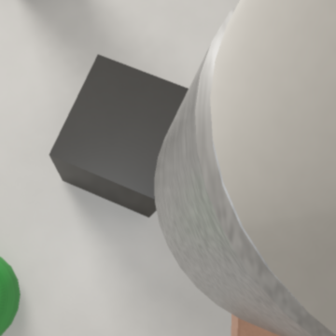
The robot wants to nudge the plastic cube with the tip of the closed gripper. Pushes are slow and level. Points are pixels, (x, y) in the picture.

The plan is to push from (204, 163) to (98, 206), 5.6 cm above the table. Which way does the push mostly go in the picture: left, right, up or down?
left

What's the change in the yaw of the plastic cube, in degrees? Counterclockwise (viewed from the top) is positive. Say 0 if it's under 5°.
-37
